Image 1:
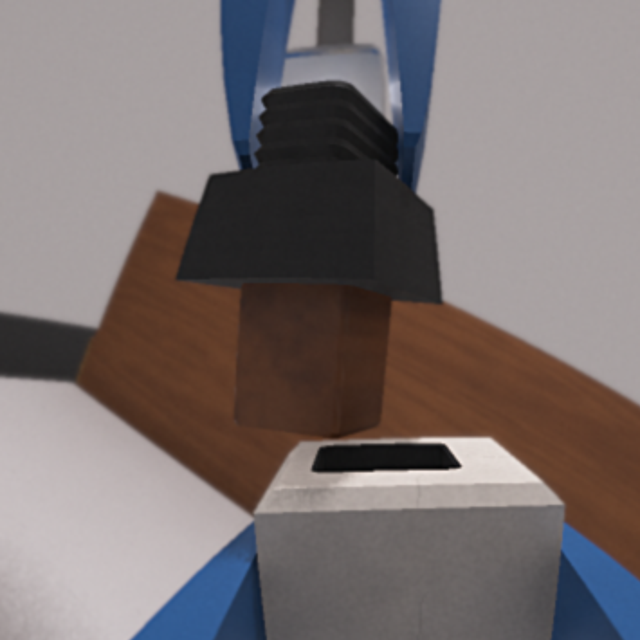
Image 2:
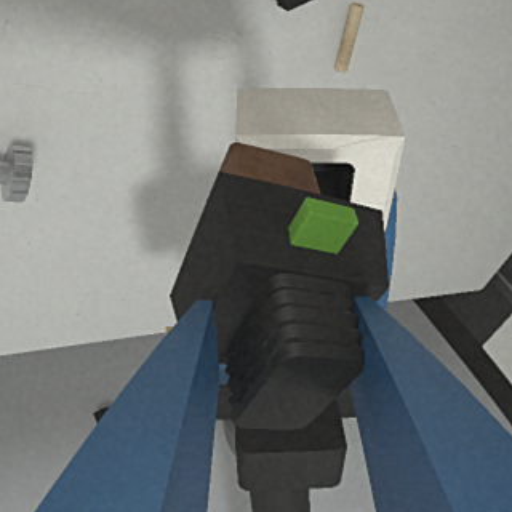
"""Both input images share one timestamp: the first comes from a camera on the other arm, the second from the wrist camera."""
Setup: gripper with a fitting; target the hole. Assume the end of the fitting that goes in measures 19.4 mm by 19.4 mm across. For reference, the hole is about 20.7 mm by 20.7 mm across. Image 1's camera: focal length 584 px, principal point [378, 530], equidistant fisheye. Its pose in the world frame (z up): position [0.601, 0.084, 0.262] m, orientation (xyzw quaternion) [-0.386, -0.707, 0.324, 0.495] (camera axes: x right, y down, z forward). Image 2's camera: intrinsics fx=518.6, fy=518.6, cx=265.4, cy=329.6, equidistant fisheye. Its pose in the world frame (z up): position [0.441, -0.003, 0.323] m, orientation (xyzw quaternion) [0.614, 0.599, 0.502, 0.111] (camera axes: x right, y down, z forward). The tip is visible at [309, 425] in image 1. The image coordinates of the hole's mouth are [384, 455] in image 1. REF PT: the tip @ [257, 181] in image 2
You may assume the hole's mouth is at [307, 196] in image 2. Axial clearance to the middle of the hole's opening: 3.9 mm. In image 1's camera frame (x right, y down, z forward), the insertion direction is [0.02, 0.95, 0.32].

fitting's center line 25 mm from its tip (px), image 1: [320, 278]
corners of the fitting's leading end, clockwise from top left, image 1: [233, 425], [289, 414], [379, 426], [335, 439]
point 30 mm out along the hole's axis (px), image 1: [380, 262]
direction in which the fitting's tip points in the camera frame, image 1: [-0.09, 0.94, 0.32]
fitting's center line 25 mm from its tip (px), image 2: [271, 261]
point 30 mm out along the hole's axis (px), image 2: [317, 292]
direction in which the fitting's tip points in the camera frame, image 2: [-0.13, -0.82, 0.55]
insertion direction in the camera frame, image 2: [-0.02, -0.83, 0.55]
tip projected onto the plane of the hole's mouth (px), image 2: [256, 170]
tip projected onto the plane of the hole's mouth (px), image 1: [310, 448]

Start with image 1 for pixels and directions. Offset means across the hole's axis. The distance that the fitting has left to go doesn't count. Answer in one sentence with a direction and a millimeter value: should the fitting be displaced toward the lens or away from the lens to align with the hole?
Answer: It should be displaced 9.0 mm toward the lens.

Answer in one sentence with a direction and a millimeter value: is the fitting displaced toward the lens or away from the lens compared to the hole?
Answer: It is displaced 9.0 mm away from the lens.

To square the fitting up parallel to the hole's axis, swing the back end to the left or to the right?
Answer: left

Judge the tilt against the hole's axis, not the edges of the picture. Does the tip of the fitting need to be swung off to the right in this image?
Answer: Yes.

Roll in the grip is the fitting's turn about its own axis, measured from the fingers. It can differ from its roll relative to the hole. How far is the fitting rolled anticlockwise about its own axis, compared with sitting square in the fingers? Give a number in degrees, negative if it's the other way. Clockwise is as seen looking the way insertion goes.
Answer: -23

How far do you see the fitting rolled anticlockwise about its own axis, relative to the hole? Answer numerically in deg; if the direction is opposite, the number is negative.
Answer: -23

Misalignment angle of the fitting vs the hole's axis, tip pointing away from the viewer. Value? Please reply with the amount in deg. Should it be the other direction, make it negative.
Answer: 0

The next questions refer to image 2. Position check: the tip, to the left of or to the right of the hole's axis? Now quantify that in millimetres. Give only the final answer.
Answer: left, 11.8 mm

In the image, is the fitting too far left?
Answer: Yes
